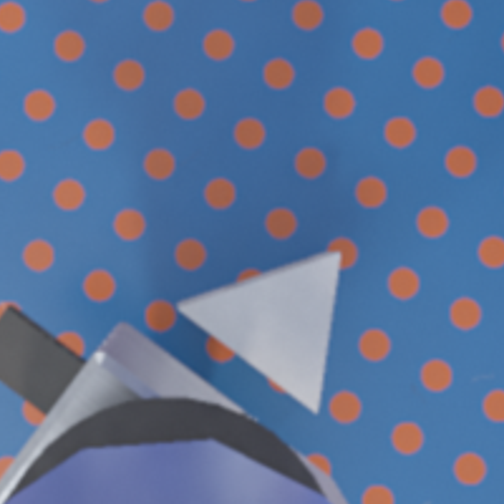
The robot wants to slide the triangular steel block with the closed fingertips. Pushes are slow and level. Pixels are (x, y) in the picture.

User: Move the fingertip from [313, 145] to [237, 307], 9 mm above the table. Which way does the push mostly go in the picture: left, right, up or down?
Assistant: down

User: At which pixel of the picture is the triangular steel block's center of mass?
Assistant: [274, 321]

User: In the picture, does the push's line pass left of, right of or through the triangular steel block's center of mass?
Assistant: Left of it

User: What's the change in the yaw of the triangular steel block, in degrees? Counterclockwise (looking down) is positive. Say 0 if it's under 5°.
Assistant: 24
